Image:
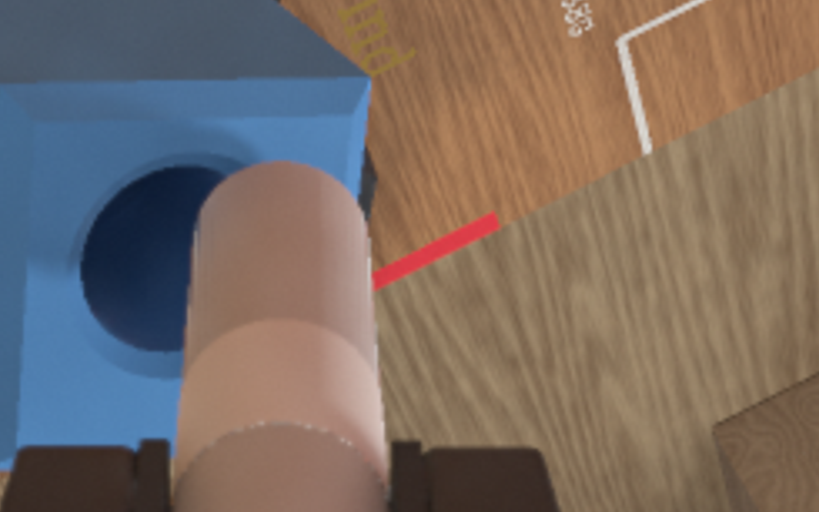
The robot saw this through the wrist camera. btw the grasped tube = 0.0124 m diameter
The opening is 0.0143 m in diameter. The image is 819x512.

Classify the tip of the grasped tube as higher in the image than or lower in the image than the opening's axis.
Higher
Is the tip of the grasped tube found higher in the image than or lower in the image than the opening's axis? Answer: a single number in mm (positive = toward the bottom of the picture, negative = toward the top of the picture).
-2.0
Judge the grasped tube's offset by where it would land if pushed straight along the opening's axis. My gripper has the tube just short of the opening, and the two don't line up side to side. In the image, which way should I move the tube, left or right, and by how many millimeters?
Left, 6.7 mm
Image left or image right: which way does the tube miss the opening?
Image right
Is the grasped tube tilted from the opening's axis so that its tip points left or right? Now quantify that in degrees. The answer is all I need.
21° right
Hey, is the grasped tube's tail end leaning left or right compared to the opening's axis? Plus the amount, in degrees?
21° left
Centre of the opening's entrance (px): x=182, y=267
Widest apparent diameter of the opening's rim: 200 px
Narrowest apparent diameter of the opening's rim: 175 px
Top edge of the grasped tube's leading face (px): x=280, y=164
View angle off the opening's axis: 29°
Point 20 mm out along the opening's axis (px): x=284, y=380
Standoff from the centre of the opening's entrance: 2.2 mm
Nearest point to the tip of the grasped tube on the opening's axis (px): x=193, y=279
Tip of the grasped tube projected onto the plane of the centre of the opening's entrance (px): x=270, y=228
